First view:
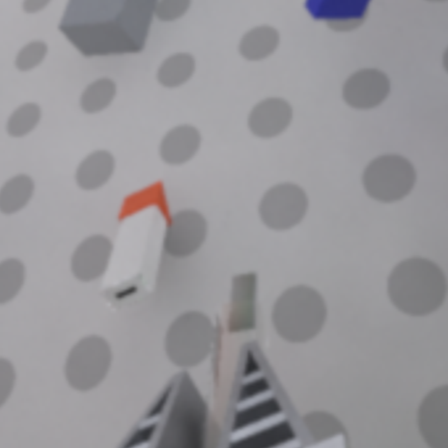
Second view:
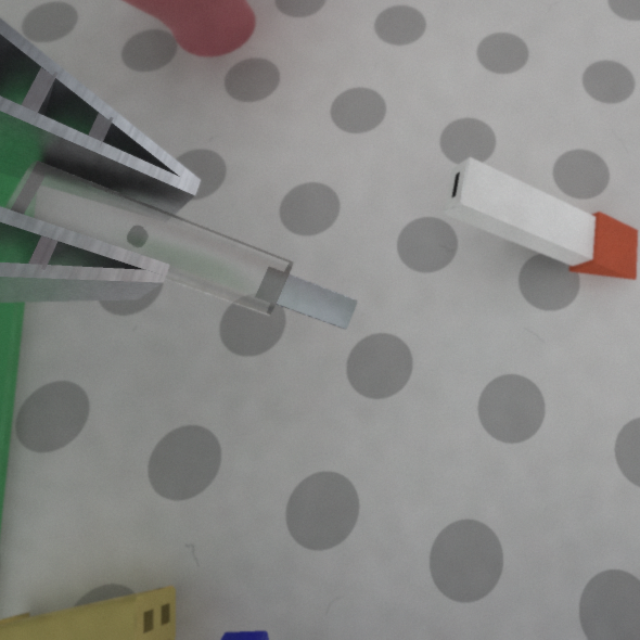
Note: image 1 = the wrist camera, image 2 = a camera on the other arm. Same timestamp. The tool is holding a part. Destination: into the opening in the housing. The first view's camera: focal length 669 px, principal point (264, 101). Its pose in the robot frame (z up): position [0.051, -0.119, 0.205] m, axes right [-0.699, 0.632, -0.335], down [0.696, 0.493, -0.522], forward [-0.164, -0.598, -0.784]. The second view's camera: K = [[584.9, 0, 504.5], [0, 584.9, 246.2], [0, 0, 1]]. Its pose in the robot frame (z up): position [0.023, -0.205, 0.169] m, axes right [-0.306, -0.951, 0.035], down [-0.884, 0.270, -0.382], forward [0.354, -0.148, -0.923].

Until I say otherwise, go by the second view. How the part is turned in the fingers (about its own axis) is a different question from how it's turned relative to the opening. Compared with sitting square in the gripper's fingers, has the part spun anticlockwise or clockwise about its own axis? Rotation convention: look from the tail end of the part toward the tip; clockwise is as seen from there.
Clockwise
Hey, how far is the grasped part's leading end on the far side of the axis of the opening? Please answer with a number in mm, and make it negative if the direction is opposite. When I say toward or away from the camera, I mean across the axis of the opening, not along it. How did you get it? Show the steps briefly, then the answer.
The second view: tip at (351, 315), opening at (455, 184)
The first view: tip at (244, 276), opening at (126, 292)
Let g be the gap along the axis, d the offset away from the second view's camera, and s the offset downward in the second view
s ≈ 30.3 mm
In the second view it looks 7.7 mm out along the axis: 0.91 g + 0.4 d - 0.05 s = 7.7
In the first view it looks -8.8 mm out along the axis: 0.58 g + 0.77 d - 0.27 s = -8.8
Solving: g = 15.7 mm, d = -12.6 mm
Answer: -12.6
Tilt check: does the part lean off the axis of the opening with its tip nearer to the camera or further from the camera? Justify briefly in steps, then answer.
If it were straight, the part would be seen about 71° from end-on
It's seen about 77° from end-on
Its tail end leans 77 - 71 = 6° further from the camera, so its tip points nearer to the camera
Answer: Nearer
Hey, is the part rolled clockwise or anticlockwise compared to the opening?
Clockwise
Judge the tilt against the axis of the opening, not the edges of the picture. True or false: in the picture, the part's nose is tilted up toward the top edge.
False
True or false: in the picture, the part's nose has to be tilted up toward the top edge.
True
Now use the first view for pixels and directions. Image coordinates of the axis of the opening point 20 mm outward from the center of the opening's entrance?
(112, 345)
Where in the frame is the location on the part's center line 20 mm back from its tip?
(240, 344)
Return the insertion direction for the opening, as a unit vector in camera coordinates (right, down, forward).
[-0.04, -0.31, 0.95]
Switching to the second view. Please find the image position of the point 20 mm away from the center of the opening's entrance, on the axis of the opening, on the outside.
(368, 146)
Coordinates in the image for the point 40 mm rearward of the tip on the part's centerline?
(101, 221)
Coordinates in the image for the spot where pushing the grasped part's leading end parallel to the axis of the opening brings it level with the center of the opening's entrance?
(429, 336)
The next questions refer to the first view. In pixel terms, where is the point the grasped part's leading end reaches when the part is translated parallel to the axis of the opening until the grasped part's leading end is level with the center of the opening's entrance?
(243, 240)
